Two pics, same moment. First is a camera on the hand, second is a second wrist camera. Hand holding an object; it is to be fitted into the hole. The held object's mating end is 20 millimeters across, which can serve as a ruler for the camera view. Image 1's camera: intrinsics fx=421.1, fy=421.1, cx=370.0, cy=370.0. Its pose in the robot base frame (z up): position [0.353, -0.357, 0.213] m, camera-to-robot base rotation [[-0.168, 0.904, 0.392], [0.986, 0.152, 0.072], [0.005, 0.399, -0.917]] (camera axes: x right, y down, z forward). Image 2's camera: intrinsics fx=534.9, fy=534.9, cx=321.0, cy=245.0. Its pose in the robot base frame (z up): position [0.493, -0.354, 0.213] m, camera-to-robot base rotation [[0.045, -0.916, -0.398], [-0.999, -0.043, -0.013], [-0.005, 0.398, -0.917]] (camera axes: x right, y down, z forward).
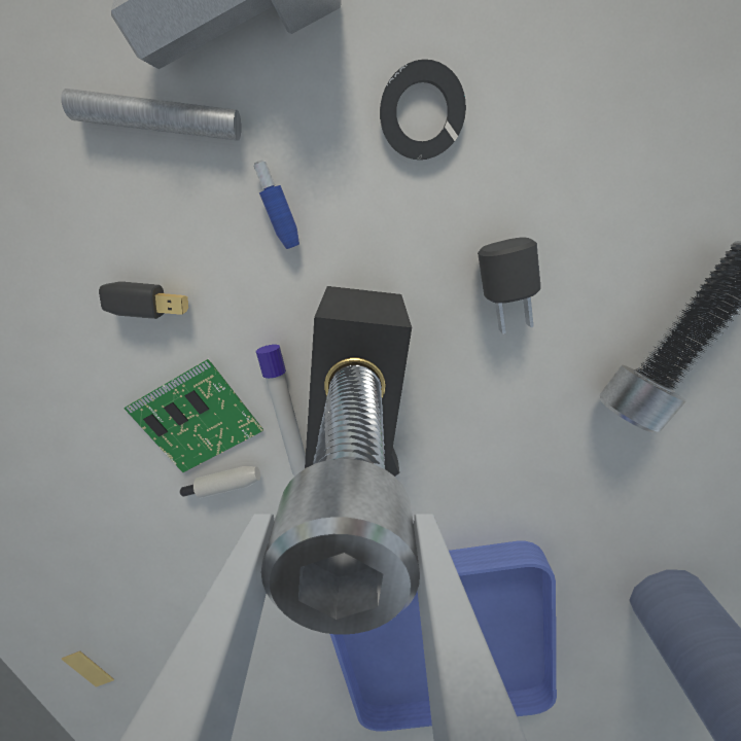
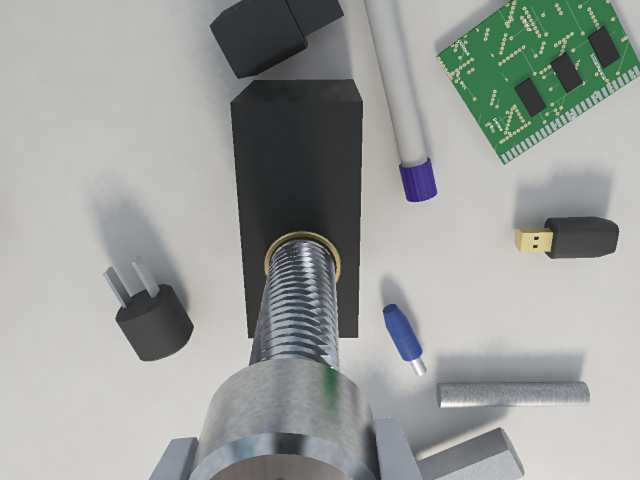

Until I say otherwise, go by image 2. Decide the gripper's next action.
It's lined up and straight, so push it straight in.
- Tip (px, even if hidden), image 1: (355, 387)
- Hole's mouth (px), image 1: (354, 387)
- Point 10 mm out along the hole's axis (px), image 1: (354, 399)
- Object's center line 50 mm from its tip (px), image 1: (349, 467)
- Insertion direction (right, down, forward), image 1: [-0.01, -0.40, 0.92]
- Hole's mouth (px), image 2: (302, 267)
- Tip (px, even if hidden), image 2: (302, 267)
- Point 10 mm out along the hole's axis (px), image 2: (301, 283)
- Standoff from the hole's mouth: 0.2 mm
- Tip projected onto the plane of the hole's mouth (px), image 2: (302, 267)
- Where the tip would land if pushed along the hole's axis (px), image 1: (355, 387)
